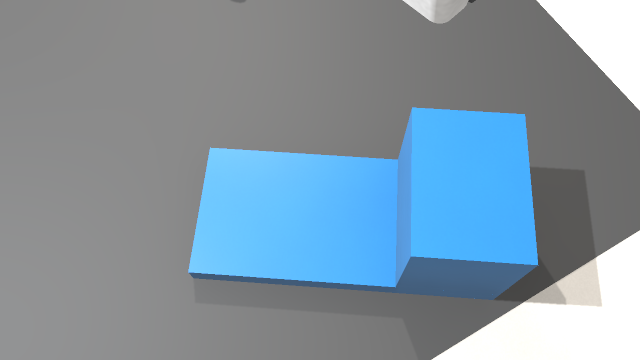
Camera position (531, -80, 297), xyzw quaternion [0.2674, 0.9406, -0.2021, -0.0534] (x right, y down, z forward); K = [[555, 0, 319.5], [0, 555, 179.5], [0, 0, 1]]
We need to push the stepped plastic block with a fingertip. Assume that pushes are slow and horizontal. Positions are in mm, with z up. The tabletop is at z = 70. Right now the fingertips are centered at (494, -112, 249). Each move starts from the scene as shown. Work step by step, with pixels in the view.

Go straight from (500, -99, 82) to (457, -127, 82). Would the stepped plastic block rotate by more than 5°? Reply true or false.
Center of mass: (408, 211)
Path: (367, 333) to (418, 216)
Looking along the push, its line passes 4 mm right of the center of mass.
The fingertip meets that side 34° from head-on, so it slides along it, and the force ends up right of the center of mass.
That turns it counterclockwise.
Answer: true

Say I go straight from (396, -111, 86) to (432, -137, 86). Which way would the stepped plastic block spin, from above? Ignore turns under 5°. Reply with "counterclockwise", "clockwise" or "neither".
Center of mass: (408, 211)
Path: (560, 172) to (452, 165)
Looking along the push, its line passes 24 mm right of the center of mass.
Pushing on the right turns it counterclockwise.
Answer: counterclockwise

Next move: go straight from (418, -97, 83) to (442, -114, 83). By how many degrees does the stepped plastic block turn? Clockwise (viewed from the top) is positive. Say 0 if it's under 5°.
Center of mass: (408, 211)
Path: (539, 227) to (466, 222)
The line of the push goes through the center of mass.
That leaves almost no lever to turn it.
Answer: 0
